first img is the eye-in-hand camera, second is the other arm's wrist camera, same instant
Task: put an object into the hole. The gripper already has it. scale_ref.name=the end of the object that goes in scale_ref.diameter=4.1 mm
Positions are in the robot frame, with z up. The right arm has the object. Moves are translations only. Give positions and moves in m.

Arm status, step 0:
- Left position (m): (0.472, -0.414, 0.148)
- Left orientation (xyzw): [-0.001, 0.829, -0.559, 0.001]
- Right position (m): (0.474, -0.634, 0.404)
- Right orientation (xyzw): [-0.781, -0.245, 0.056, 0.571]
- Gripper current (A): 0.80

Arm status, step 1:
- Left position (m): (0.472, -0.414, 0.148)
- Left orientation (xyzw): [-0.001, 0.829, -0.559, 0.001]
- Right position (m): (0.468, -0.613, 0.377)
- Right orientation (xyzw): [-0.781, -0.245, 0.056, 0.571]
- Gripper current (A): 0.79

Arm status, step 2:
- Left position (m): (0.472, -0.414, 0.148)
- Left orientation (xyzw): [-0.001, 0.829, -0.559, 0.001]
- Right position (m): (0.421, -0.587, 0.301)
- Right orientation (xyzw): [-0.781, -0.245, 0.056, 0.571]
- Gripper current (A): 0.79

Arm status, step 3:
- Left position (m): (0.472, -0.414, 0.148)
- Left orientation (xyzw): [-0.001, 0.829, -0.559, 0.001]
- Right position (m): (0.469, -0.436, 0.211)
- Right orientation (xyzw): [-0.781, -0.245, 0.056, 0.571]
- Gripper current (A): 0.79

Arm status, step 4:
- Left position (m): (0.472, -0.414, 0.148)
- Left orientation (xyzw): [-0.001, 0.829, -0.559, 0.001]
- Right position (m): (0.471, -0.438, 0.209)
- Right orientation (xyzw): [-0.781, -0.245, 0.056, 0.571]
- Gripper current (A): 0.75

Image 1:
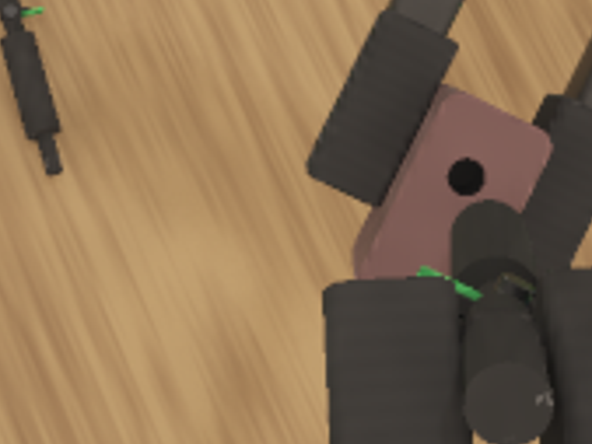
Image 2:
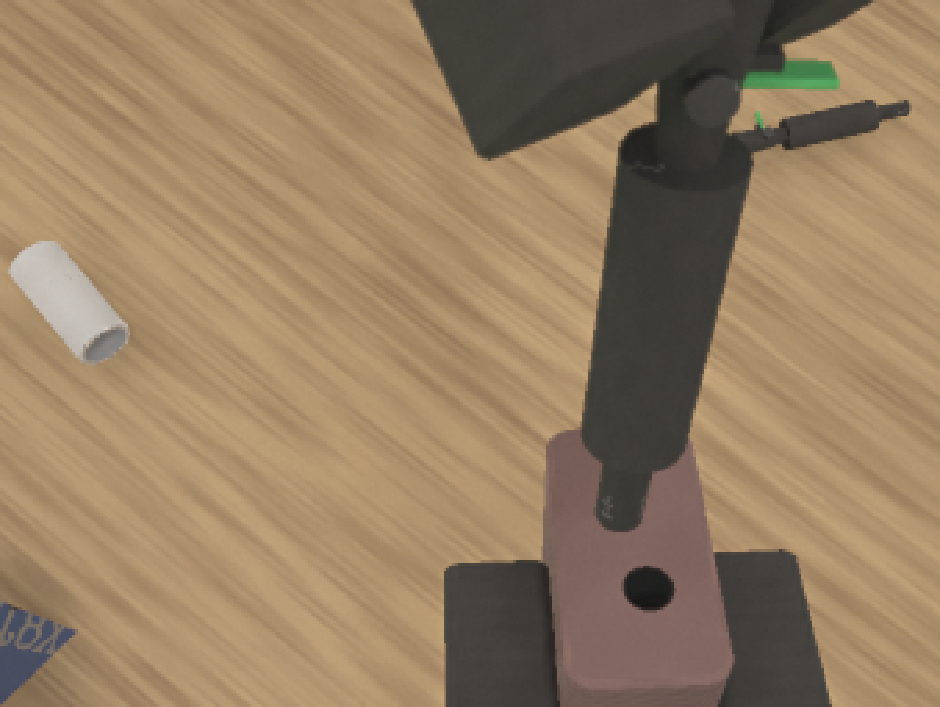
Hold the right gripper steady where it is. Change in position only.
(0.000, 0.000, 0.000)
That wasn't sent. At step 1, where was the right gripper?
(0.468, -0.613, 0.377)
